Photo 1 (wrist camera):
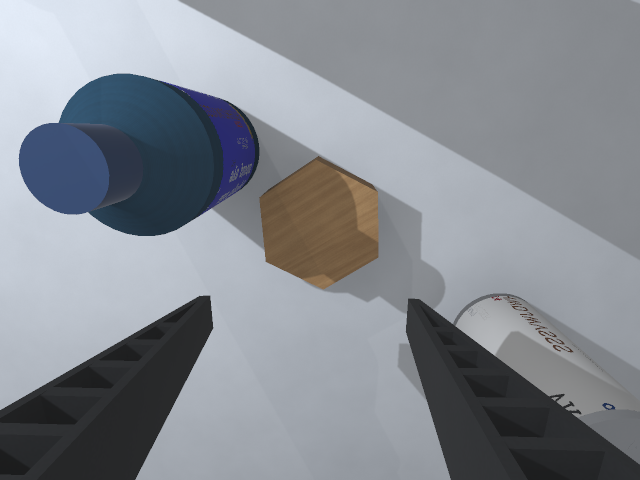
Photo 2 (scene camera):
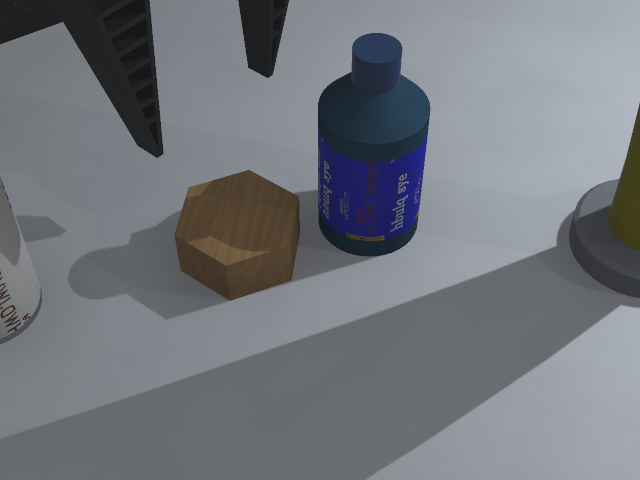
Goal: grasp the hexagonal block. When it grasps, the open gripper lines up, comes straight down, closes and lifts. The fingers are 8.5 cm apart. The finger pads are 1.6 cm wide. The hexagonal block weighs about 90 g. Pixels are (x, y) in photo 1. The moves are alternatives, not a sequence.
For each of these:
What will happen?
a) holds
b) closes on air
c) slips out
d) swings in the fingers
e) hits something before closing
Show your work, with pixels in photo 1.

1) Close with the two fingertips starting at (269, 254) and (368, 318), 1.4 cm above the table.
Way in: a finger hits the hexagonal block at (265, 261).
Answer: e

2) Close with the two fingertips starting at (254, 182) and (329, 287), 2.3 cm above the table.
Way in: a finger hits the bottle at (197, 207).
Answer: e

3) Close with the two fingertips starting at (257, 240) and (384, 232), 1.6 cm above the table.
Way in: clear.
The fingers overlap it by 1.8 cm from their tips.
Width at the pads: 7.1 cm
Once gripped, the pads press on it head-on.
Weight: about 90 g
Center of mass: (320, 221), 1.0 cm horizontally from the middle of where it's gripped
The pads can hold that.
Answer: a

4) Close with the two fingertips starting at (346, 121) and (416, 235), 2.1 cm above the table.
Way in: clear.
The fingers overlap it by 1.3 cm from their tips.
They meet a corner or a slope.
That's too steep for friction to hold.
Answer: c
